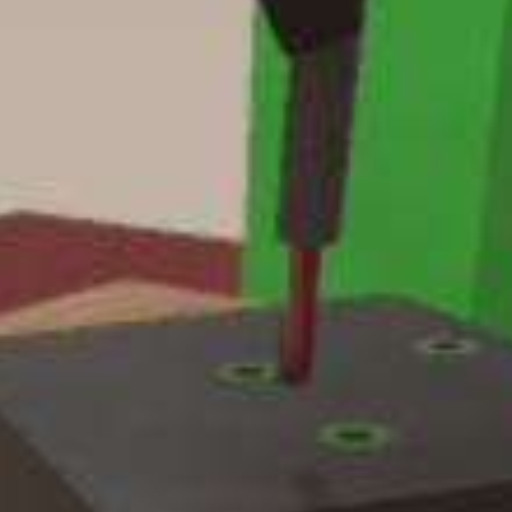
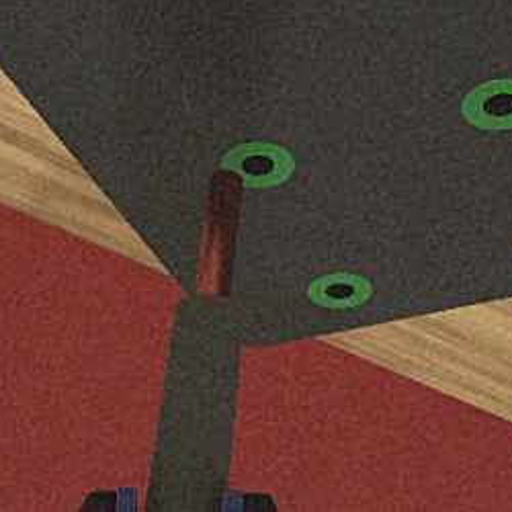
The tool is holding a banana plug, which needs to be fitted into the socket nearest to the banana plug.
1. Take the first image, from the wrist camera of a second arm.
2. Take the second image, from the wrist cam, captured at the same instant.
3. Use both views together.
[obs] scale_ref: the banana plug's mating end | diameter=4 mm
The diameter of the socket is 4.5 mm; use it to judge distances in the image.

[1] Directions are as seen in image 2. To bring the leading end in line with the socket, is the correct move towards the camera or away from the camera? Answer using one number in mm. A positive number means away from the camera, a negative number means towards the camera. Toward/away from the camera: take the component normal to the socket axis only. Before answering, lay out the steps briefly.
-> Image 2: leading end at (227, 175), socket at (257, 165)
Image 1: leading end at (293, 382), socket at (355, 435)
Let g be the gap along the axis, d the offset away from image 2's camera, and s the offset to the right in image 2
s ≈ -3.8 mm
In image 2 it looks 1.2 mm out along the axis: 0.8 g + 0.6 d + 0.01 s = 1.2
In image 1 it looks -8.1 mm across the axis (right is positive): 0.99 d - 0.13 s = -8.1
Solving: g = 8.1 mm, d = -8.7 mm
Answer: 8.7
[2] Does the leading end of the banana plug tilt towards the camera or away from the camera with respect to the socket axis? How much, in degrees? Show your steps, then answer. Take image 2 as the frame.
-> Leading end at (227, 175)
30 mm back along its center line: (196, 420)
If it were straight, that would be at (223, 418)
The difference has a component of 3.9 px away from the camera
At about 4.55 px/mm, that's 3.9 / 4.55 = 0.9 mm
Its tail end leans asin(0.9 / 30) = 2° that way, so its leading end points towards the camera
Answer: 2° towards
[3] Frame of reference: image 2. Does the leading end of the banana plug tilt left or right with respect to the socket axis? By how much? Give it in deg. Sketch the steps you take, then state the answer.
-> Leading end at (227, 175)
30 mm back along its center line: (196, 420)
If it were straight, that would be at (223, 418)
The difference has a component of 26.8 px left
At about 9.85 px/mm, that's 26.8 / 9.85 = 2.7 mm
Its tail end leans asin(2.7 / 30) = 5° that way, so its leading end points right
Answer: 5° right
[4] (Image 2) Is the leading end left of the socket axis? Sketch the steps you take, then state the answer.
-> Leading end at (227, 175), socket at (257, 165)
Gap along the axis ≈ 8.2 mm
Pushed straight in, it lands at (228, 123)
Its miss has a component of 29.6 px left
Scale that way ≈ 7.73 px/mm
Offset = 29.6 / 7.73 = 3.8 mm
Answer: Yes
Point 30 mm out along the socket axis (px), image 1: (374, 194)
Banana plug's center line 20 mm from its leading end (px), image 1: (308, 220)
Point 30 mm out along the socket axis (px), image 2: (259, 382)
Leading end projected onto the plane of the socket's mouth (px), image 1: (289, 445)
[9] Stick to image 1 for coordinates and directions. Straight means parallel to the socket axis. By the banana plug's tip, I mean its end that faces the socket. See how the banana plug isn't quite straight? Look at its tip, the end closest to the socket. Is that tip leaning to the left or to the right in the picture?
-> Left
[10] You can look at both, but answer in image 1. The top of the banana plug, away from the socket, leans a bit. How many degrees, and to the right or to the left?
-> 2° to the right
